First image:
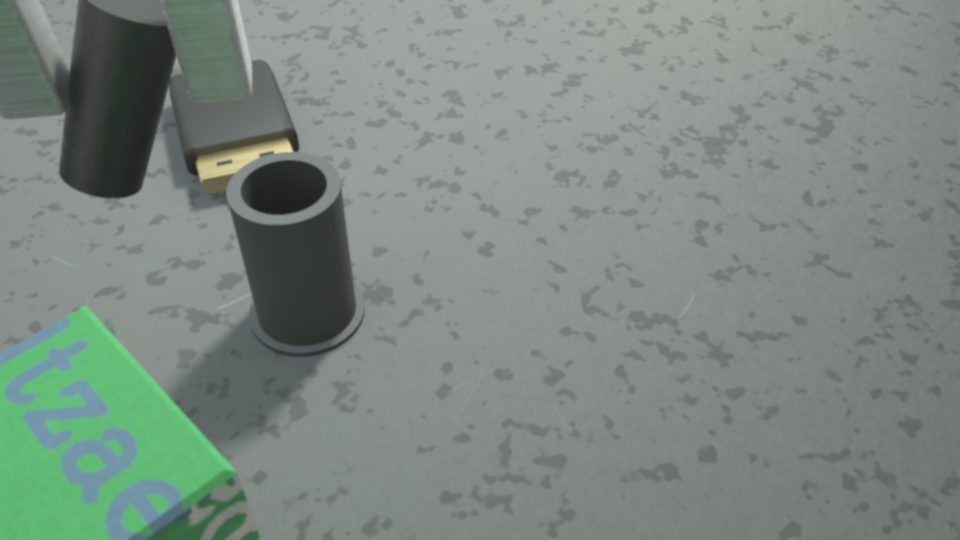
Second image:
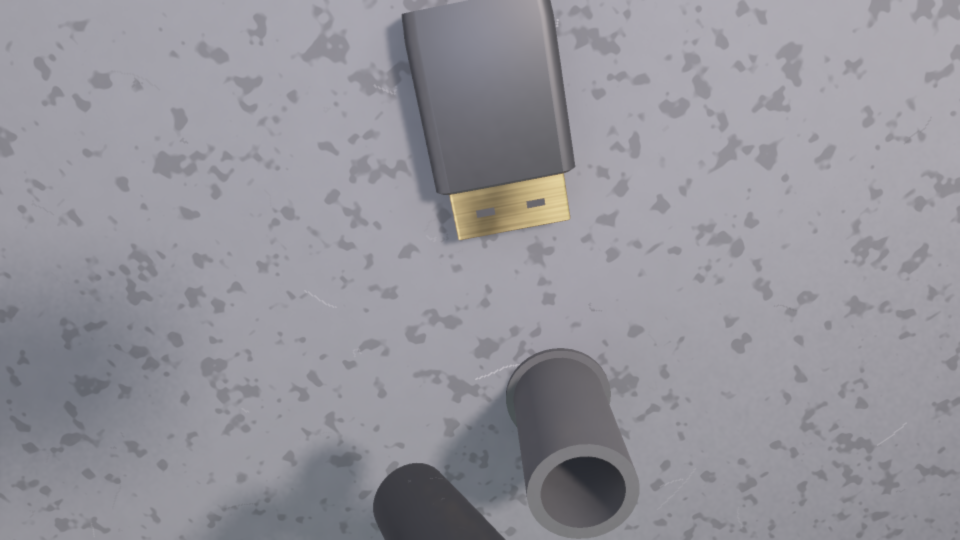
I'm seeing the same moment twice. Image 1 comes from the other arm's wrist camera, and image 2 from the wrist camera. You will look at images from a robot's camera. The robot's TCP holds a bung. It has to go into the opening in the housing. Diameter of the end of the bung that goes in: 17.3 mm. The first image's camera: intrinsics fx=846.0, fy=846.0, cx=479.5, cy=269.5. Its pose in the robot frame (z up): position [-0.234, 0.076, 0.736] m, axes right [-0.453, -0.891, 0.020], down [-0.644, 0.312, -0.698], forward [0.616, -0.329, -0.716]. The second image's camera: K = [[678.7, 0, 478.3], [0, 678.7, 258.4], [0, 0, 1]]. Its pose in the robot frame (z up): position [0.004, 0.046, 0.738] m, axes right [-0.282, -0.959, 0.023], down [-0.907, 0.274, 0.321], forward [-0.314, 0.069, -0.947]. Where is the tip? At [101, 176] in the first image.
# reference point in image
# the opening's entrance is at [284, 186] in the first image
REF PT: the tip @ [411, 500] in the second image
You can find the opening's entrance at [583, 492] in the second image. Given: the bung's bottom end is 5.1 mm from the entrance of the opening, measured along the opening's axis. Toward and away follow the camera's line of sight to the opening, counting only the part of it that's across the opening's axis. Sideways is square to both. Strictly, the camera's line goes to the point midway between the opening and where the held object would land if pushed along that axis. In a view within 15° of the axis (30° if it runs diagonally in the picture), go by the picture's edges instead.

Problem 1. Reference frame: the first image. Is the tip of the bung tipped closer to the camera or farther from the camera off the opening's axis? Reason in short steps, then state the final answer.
If it were straight, the bung would be seen about 54° from end-on
It's seen about 59° from end-on
Its back end leans 59 - 54 = 5° farther from the camera, so its tip points closer to the camera
Final answer: closer
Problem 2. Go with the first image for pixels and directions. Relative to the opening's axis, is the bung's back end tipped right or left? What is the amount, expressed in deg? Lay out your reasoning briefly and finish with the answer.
Tip at [101, 176]
30 mm back along its center line: [126, 42]
If it were straight, that would be at [51, 46]
The difference has a component of 72.9 px right
At about 5.83 px/mm, that's 72.9 / 5.83 = 12.5 mm
Its back end leans asin(12.5 / 30) = 25° that way, so its tip points left
Final answer: right, 25°
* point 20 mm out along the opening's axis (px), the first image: [269, 108]
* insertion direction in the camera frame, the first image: [-0.02, 0.70, 0.72]
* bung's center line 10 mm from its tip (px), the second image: [428, 524]
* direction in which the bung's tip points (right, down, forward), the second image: [-0.41, -0.14, 0.90]
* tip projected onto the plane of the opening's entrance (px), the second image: [412, 484]
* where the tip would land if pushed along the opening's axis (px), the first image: [109, 195]
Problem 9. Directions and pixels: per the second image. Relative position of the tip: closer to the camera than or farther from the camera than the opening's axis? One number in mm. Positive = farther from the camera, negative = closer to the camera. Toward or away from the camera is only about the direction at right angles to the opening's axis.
-5.5
